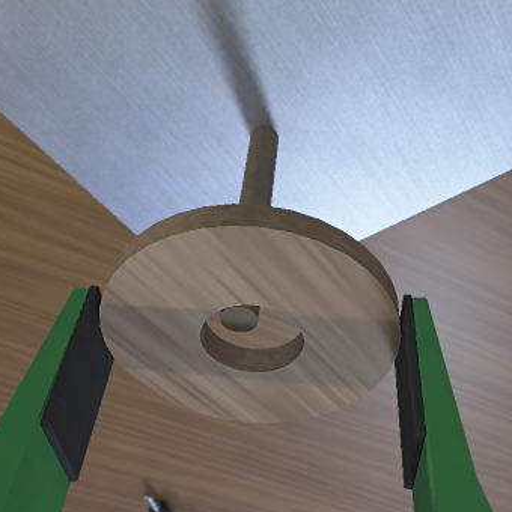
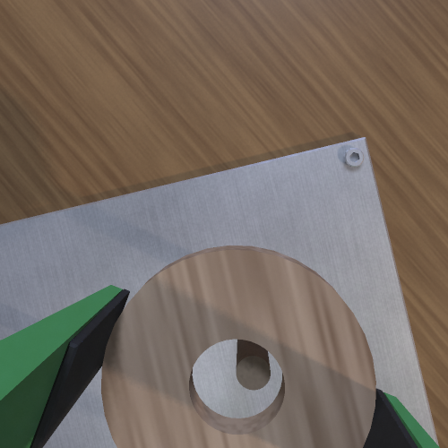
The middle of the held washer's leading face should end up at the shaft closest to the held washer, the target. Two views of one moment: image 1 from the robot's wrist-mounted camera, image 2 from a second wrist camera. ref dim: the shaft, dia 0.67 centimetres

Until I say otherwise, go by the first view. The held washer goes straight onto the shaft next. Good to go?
Yes. It's lined up and straight, so guide it straight on.
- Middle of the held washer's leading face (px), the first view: [254, 316]
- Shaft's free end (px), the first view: [238, 319]
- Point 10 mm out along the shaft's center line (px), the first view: [232, 365]
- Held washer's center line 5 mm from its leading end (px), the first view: [252, 339]
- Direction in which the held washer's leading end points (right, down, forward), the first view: [0.01, -0.72, 0.69]
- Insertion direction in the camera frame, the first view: [0.01, -0.72, 0.69]
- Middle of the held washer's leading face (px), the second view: [237, 373]
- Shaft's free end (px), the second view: [253, 372]
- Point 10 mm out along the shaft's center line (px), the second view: [254, 400]
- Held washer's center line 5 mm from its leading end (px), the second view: [236, 386]
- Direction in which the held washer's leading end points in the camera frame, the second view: [0.04, -0.01, 1.00]
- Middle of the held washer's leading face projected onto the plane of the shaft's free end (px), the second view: [237, 372]
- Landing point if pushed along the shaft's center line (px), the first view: [255, 315]

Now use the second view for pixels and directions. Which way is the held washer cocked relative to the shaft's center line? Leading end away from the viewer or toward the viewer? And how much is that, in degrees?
0 deg
